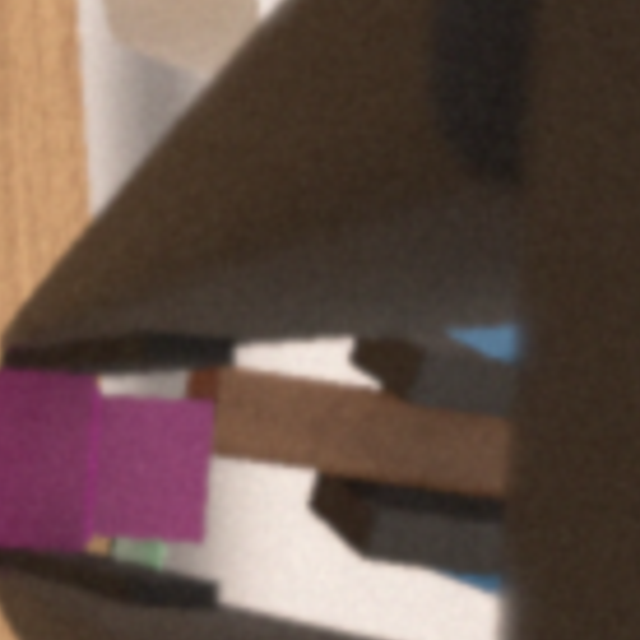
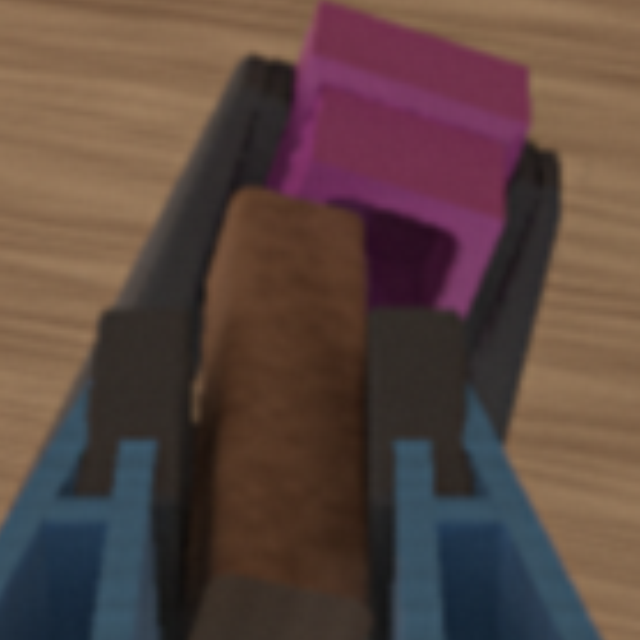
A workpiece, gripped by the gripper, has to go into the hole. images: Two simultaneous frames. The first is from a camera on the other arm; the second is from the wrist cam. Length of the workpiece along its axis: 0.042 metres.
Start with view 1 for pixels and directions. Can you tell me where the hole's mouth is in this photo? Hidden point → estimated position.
(183, 471)
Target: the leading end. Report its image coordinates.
(198, 408)
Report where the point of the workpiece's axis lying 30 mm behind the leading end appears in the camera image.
(470, 448)
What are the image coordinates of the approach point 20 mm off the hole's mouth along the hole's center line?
(367, 484)
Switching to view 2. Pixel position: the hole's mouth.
(376, 273)
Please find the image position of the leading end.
(285, 256)
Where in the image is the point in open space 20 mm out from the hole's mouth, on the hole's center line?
(361, 432)
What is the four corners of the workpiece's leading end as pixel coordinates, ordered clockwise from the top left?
(237, 182), (369, 215), (331, 326), (202, 295)
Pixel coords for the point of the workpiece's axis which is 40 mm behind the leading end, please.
(274, 623)
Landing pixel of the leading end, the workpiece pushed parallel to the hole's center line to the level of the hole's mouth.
(286, 248)
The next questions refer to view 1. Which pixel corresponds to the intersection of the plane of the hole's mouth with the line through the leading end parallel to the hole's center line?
(189, 407)
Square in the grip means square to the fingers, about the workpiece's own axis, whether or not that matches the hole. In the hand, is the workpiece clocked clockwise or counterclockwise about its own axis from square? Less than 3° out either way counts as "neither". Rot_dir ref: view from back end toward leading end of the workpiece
Clockwise
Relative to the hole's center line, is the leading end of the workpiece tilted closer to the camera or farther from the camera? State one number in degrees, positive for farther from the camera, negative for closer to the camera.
0
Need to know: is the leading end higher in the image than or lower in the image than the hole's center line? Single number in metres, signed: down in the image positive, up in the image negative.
-0.0066
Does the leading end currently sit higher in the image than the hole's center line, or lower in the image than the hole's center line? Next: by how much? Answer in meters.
Higher, 0.0066 m
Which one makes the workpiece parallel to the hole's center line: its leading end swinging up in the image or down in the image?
Down
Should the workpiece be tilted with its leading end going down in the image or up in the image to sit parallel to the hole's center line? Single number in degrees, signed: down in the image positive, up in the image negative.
+4
